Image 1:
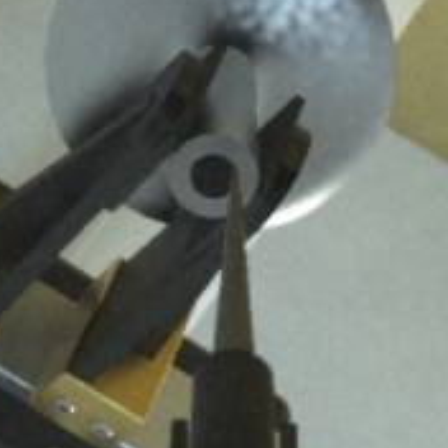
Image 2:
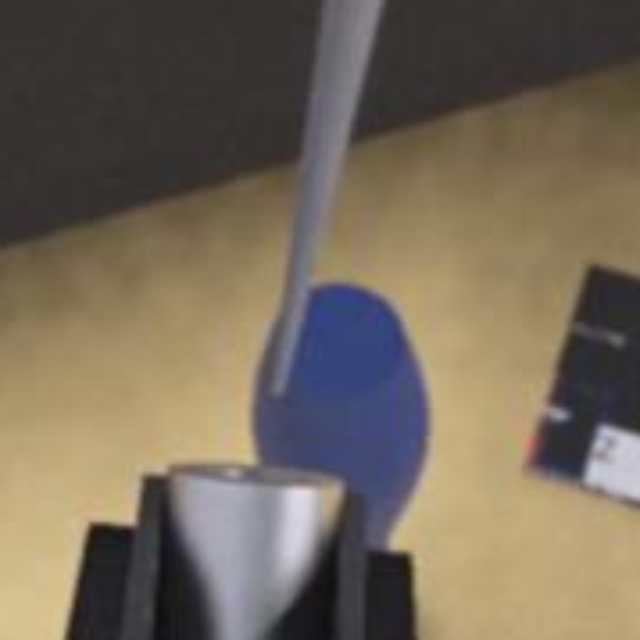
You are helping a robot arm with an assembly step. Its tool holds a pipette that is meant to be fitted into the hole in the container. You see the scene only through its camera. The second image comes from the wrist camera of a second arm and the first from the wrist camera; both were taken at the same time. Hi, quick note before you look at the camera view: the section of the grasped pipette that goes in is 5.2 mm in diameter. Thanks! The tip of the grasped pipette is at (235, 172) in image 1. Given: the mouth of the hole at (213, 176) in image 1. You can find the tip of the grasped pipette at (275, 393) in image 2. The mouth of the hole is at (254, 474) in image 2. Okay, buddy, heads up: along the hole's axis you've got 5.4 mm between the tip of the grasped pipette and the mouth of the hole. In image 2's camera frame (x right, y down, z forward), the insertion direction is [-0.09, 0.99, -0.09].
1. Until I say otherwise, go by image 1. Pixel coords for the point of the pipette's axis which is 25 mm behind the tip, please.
(234, 283)
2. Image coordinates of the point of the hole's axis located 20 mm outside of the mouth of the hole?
(210, 234)
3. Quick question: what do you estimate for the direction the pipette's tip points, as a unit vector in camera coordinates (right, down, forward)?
[0.05, -0.52, 0.85]
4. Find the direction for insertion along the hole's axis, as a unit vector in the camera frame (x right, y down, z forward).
[0.05, -0.34, 0.94]
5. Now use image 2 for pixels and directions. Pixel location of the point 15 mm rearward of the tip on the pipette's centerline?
(315, 189)
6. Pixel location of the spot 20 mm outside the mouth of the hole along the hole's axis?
(277, 188)
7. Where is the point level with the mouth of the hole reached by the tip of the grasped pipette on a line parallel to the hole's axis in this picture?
(269, 469)
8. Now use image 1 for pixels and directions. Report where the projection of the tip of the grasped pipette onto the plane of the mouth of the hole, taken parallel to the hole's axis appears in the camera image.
(236, 158)
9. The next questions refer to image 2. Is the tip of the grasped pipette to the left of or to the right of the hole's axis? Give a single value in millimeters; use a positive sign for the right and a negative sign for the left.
1.0
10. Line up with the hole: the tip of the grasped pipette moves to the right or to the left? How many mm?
1.0 mm left
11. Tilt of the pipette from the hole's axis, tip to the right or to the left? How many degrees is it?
6.5° left
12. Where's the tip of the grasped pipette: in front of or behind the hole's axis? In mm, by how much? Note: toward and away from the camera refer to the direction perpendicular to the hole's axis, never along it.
4.0 mm behind
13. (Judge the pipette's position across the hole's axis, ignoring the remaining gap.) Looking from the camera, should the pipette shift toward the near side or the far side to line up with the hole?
Near side
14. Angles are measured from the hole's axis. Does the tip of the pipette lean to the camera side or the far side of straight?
It leans to the far side, by 9.2°.
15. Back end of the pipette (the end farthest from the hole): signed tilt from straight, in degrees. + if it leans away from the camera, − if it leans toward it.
-9.2°
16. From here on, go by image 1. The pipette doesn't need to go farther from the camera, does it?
Yes, it does.
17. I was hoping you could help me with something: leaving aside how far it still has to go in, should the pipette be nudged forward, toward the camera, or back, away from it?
back
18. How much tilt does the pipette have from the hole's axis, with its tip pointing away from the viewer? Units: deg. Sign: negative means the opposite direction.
-11.2
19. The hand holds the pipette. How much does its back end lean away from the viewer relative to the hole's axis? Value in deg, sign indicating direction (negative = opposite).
11.2
